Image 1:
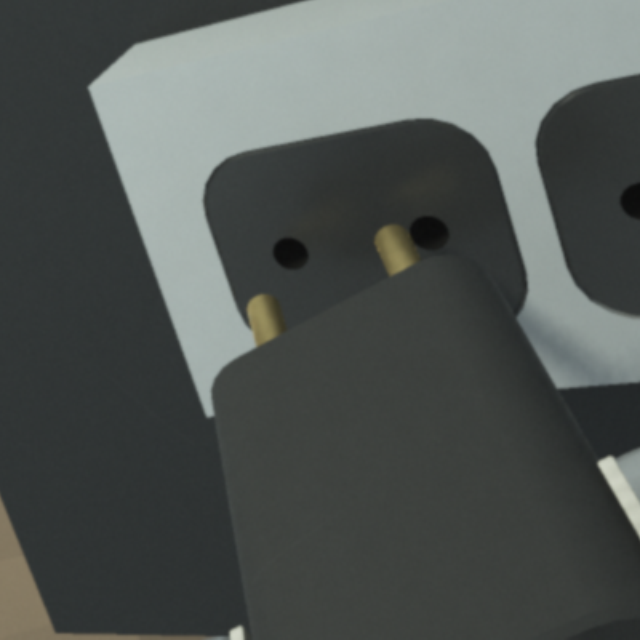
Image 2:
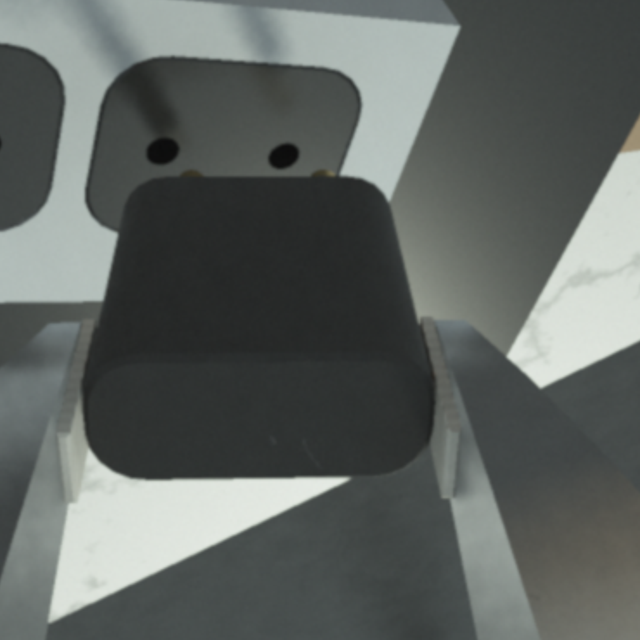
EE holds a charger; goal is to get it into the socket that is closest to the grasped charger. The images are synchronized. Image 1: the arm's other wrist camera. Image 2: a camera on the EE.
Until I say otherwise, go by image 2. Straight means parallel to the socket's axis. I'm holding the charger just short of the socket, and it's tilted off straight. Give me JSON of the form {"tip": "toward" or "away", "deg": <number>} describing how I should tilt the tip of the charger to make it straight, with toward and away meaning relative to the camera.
{"tip": "toward", "deg": 21.5}
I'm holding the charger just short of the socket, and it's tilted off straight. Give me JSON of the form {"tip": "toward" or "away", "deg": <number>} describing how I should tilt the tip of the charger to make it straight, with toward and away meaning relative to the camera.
{"tip": "toward", "deg": 21.5}
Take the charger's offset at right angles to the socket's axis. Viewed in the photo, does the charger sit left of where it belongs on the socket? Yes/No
No
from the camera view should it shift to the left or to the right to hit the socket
to the left
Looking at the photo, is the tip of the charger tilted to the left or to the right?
To the right.
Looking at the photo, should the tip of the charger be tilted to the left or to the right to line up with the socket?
To the left.
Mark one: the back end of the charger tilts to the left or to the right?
left
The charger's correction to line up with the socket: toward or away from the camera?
Toward
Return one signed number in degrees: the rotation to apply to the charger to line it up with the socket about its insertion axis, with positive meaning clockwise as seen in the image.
12.6
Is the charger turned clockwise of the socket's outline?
No.
